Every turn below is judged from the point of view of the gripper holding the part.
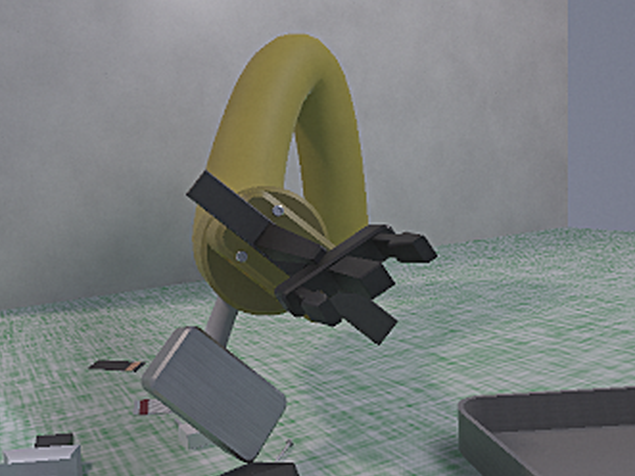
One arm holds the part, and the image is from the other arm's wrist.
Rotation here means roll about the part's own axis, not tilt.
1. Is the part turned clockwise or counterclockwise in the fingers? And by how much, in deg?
18° counterclockwise
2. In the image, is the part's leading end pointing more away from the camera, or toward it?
toward
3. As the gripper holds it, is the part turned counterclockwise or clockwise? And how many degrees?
18° counterclockwise
